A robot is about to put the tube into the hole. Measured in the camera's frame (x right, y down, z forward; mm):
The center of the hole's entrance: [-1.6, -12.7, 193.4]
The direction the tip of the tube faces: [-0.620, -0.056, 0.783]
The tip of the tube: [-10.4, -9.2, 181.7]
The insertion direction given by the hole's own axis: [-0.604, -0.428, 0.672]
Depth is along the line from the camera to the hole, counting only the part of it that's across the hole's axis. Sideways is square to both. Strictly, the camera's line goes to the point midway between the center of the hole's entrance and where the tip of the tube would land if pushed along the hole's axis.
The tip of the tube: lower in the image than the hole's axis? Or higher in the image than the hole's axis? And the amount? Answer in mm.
7.5 mm lower
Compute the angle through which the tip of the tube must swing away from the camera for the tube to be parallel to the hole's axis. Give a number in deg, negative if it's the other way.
-12
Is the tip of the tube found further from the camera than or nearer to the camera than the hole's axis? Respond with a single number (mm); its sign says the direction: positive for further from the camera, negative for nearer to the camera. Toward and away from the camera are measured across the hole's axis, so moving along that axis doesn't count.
-12.5
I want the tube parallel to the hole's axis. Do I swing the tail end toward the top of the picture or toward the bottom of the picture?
down
